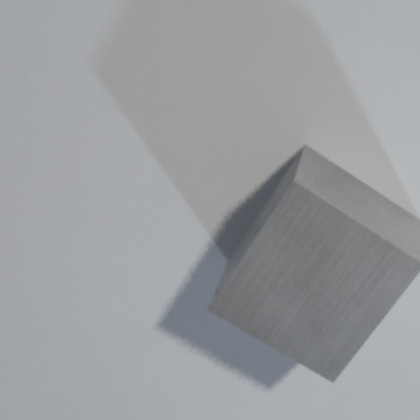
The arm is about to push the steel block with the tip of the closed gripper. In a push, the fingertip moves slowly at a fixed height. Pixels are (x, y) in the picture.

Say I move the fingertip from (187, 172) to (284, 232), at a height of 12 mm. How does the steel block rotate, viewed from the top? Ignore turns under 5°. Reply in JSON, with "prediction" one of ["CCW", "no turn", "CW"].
{"prediction": "no turn"}
